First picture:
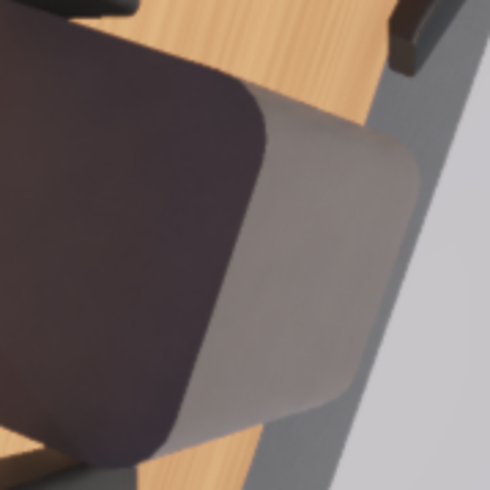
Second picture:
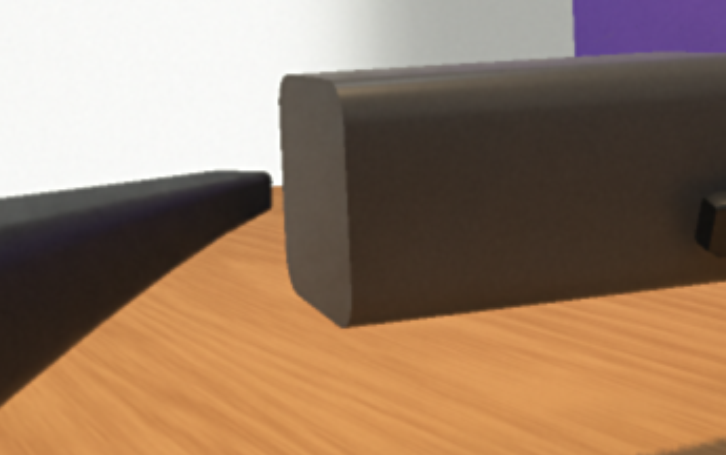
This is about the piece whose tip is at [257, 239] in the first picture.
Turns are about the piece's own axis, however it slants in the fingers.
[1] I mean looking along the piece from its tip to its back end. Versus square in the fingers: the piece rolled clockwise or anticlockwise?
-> Anticlockwise
